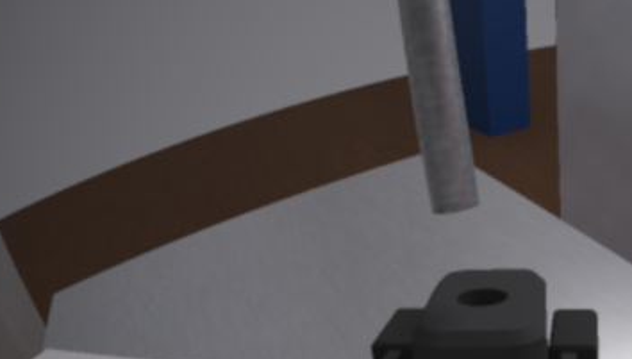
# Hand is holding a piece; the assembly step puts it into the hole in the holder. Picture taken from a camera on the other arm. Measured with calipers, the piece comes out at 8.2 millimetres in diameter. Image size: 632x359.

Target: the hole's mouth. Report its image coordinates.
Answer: (482, 297)

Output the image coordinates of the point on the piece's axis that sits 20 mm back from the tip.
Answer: (435, 88)

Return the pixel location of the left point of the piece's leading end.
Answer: (432, 212)

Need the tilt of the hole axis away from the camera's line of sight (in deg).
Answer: 71

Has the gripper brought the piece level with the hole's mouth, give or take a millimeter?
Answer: No

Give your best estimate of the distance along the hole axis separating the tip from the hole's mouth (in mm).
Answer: 15.1

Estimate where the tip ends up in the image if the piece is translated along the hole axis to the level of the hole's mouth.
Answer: (461, 293)

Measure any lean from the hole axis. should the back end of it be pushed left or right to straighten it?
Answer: right

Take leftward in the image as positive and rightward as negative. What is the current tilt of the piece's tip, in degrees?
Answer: -7°

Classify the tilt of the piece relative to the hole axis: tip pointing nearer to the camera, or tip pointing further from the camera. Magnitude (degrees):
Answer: 1° further

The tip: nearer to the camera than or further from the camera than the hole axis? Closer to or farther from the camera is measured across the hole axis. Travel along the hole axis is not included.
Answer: Further

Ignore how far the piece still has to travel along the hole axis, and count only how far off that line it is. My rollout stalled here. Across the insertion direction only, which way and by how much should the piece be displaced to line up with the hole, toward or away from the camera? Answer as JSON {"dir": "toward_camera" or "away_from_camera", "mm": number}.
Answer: {"dir": "toward_camera", "mm": 2.6}
